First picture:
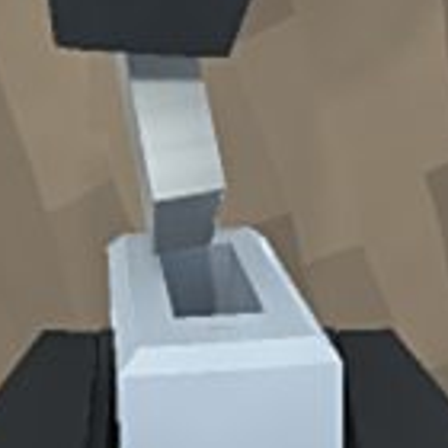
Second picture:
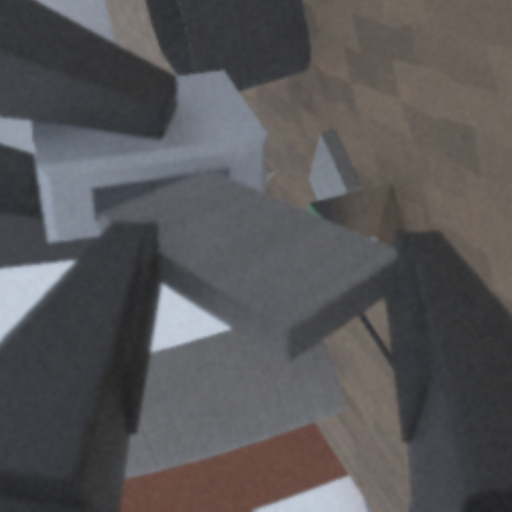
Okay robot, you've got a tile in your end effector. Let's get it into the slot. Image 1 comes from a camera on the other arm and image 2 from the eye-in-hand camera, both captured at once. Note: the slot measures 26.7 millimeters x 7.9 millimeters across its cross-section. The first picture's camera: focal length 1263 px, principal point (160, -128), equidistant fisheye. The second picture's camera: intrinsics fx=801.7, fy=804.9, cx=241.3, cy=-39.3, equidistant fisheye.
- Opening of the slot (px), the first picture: (205, 276)
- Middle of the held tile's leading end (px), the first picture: (185, 226)
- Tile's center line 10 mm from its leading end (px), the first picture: (165, 125)
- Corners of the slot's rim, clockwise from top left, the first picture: (156, 246), (230, 242), (265, 312), (173, 318)
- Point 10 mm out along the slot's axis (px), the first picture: (201, 174)
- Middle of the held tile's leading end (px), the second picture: (157, 205)
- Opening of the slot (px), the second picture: (162, 195)
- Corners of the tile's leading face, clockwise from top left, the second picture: (97, 213), (208, 168), (210, 196), (102, 243)
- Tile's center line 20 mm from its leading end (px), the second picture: (229, 244)
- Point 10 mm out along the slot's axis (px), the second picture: (174, 225)
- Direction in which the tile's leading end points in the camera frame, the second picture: [-0.67, -0.10, 0.74]
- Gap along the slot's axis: 5.6 mm
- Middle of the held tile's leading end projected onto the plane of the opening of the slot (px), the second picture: (150, 188)
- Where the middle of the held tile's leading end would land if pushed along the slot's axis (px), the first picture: (187, 283)
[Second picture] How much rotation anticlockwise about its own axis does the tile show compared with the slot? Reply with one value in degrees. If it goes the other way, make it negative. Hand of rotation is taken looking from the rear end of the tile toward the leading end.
0
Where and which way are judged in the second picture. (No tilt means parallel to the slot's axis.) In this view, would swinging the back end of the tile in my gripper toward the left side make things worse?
No
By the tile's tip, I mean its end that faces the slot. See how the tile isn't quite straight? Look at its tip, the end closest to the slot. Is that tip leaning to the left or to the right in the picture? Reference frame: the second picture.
Left
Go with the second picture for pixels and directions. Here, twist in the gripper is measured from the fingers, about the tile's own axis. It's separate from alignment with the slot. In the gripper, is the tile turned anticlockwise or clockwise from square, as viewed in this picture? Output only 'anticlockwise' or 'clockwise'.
anticlockwise
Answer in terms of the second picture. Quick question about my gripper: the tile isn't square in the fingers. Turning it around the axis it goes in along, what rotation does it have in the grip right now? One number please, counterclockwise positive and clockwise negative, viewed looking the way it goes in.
7°
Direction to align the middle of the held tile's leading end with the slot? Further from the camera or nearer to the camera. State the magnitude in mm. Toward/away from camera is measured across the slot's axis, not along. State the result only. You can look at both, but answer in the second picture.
2.4 mm further
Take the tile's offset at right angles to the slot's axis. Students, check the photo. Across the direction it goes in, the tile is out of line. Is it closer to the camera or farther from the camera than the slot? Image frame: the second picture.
Closer
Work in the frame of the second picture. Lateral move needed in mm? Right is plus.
1.6 mm
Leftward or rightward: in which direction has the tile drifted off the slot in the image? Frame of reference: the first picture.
Leftward
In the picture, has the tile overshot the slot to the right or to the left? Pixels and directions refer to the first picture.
It has overshot to the left.
